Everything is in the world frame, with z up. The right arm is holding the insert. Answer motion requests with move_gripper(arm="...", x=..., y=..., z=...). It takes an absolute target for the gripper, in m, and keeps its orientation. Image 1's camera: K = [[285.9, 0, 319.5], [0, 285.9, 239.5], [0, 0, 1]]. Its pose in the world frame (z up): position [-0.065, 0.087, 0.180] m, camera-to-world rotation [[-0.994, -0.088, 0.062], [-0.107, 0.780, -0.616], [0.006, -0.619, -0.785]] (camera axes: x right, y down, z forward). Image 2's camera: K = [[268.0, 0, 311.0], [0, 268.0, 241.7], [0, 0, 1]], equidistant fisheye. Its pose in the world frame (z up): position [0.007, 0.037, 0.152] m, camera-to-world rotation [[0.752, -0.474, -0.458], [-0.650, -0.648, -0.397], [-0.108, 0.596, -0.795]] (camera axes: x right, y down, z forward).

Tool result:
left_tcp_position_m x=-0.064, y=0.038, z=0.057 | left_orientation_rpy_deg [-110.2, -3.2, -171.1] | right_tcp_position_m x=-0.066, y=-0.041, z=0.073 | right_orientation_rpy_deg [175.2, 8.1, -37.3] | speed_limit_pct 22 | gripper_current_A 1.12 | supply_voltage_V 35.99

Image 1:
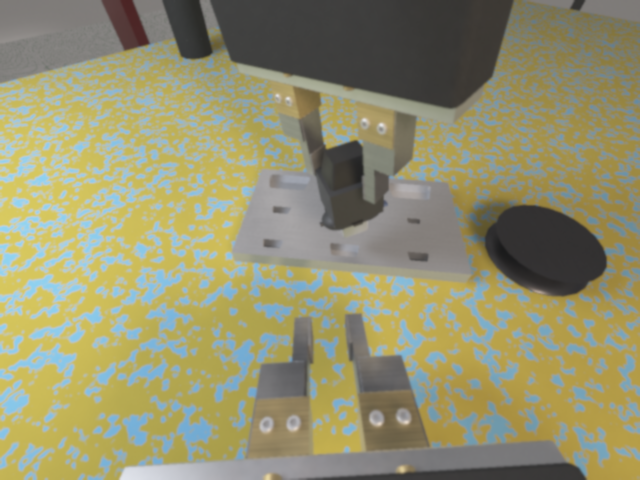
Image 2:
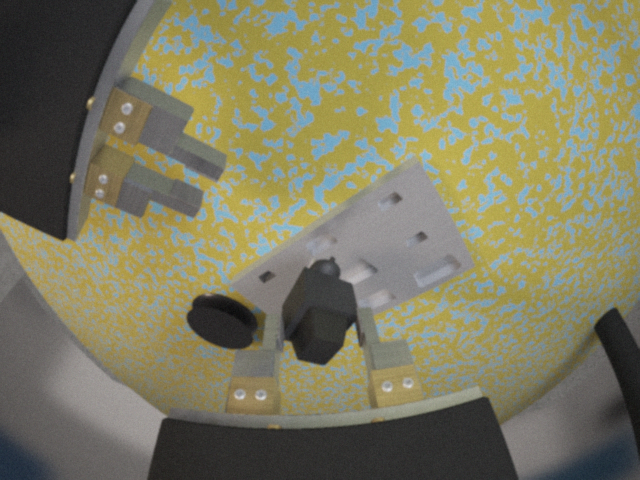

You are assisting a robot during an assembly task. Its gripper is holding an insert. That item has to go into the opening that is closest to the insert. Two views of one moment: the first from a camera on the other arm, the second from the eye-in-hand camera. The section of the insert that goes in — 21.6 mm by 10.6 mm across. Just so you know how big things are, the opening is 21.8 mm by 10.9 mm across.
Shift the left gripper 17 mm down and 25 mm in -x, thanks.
move_gripper(arm="left", x=-0.089, y=0.038, z=0.040)
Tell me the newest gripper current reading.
1.12 A
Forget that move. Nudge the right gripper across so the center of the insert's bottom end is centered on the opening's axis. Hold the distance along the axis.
move_gripper(arm="right", x=-0.062, y=-0.038, z=0.073)
